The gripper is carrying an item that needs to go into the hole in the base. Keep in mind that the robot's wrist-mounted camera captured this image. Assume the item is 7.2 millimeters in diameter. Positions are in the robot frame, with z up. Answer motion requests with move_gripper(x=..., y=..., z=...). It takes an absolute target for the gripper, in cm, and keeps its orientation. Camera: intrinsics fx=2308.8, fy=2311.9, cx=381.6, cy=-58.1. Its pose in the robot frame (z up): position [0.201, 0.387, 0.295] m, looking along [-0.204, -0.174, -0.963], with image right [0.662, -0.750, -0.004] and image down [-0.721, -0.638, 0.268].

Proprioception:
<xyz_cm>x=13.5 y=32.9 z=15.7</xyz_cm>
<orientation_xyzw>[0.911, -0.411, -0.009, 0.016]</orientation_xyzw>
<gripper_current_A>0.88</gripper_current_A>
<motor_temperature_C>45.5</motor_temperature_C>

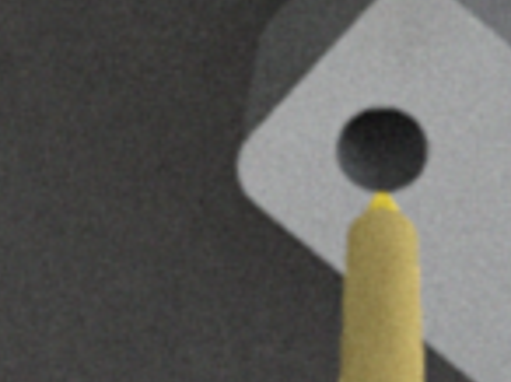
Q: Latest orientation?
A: [0.911, -0.411, -0.009, 0.016]
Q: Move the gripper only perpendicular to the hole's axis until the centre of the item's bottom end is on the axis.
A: move_gripper(x=13.3, y=32.7, z=15.7)
